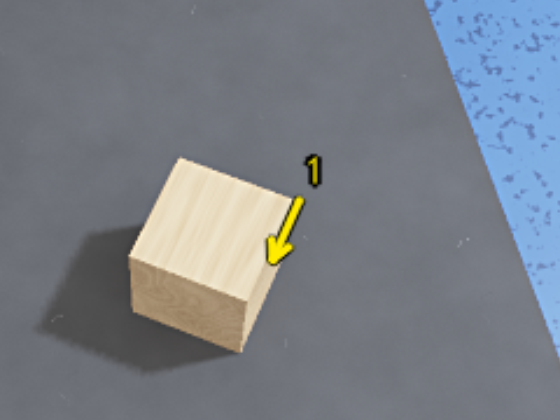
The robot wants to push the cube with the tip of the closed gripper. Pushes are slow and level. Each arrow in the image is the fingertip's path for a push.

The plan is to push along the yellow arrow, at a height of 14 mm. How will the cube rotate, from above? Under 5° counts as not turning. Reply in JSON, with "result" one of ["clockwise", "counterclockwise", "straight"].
{"result": "clockwise"}

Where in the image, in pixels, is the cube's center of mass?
[210, 257]

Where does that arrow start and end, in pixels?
From [299, 200] to [272, 260]
